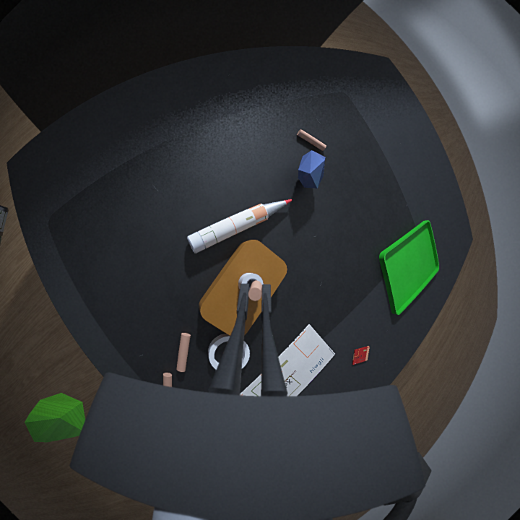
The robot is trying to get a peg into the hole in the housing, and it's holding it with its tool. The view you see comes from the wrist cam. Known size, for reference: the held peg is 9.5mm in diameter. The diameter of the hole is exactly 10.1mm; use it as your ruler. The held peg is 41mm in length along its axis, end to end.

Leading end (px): (256, 285)
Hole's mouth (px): (252, 284)
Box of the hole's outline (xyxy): [247, 279, 257, 290]
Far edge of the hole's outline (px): (257, 286)
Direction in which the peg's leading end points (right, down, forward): [0.00, -0.03, 1.00]
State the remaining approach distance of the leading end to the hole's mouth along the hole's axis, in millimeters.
Can't tell exactly from this far: probably 0 to 9 mm. A closer look would help.
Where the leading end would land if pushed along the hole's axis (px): (255, 285)
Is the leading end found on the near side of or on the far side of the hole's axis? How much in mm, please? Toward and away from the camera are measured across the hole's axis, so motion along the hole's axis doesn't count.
2.7 mm to the far side
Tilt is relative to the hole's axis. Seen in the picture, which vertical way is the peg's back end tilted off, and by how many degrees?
Down, 8°
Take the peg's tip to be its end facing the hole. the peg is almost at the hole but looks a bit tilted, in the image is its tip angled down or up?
its tip is angled up.
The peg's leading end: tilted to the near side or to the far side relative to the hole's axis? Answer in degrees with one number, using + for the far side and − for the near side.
18
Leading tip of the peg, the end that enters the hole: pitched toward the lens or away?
Away
